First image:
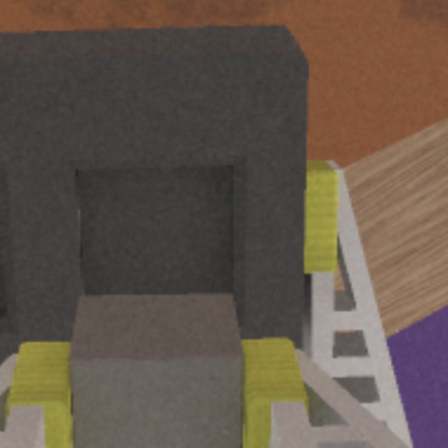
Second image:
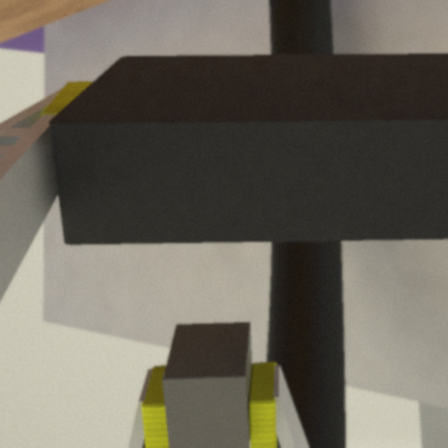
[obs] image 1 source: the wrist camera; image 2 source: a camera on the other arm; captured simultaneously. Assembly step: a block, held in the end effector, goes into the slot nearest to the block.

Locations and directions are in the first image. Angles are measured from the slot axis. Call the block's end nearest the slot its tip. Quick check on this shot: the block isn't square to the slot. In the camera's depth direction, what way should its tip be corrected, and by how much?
Toward the camera, 3°
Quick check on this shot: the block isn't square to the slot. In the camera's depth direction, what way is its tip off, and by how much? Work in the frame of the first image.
Away from the camera, 3°
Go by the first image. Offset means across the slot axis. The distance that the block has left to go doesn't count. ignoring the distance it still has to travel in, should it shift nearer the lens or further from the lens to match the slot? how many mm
nearer the lens, 2 mm
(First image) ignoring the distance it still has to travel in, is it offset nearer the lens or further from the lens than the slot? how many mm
further from the lens, 2 mm
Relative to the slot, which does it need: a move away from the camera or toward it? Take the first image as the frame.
toward
